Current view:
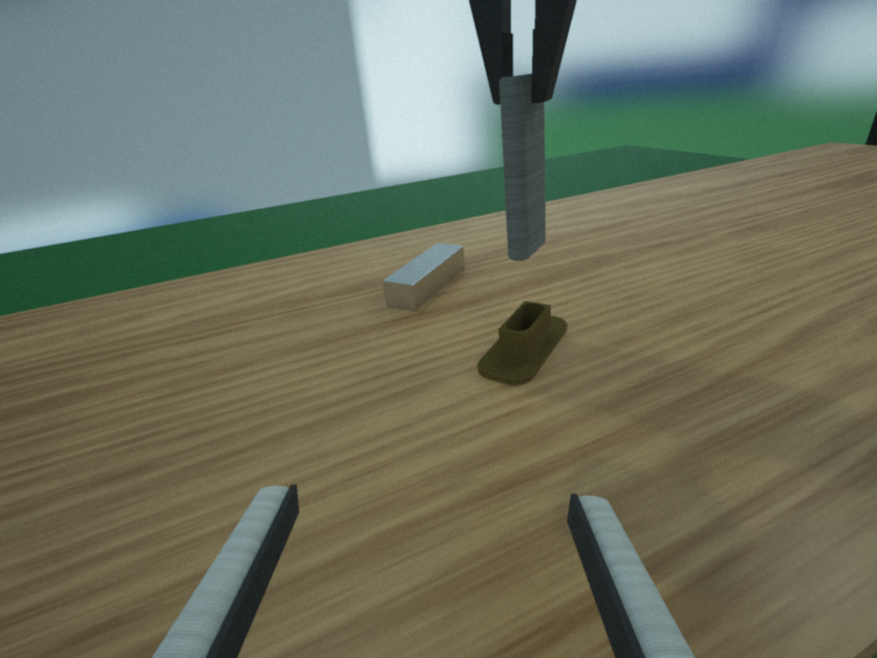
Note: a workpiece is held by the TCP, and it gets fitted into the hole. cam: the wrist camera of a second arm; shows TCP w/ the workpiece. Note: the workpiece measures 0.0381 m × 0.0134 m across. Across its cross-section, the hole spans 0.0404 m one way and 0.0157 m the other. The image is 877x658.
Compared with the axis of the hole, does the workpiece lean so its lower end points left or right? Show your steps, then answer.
Lower end at (527, 250)
50 mm back along its center line: (524, 164)
If it were straight, that would be at (528, 164)
The difference has a component of 3.5 px left
At about 1.84 px/mm, that's 3.5 / 1.84 = 1.9 mm
Its upper end leans asin(1.9 / 50) = 2° that way, so its lower end points right
=> Right
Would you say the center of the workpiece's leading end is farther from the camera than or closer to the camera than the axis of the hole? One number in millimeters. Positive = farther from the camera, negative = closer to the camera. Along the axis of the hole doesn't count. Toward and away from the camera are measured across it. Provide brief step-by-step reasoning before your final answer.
Lower end at (527, 250), hole at (525, 316)
Gap along the axis ≈ 44.3 mm
Pushed straight in, it lands at (526, 315)
Its miss has a component of 1.4 px farther from the camera
Scale that way ≈ 0.71 px/mm
Offset = 1.4 / 0.71 = 2.0 mm
=> 2.0
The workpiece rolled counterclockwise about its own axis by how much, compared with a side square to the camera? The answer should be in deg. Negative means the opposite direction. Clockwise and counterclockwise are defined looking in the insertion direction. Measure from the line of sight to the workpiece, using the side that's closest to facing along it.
-22
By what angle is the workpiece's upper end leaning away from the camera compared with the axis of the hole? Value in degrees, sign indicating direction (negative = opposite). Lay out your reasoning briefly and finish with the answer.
If it were straight, the workpiece would be seen about 70° from end-on
It's seen about 70° from end-on
Its upper end leans 70 - 70 = 0°
=> 0
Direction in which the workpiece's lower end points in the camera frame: [0.12, 0.87, 0.47]
